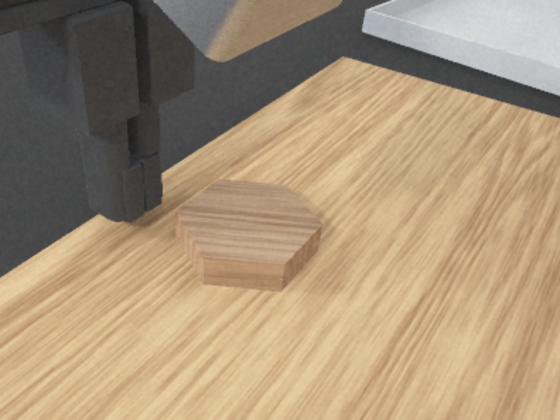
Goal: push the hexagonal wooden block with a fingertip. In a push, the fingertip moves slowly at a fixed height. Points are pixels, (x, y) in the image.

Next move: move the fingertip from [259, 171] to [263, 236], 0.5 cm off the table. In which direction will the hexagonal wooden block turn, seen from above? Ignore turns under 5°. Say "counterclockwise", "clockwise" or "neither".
clockwise
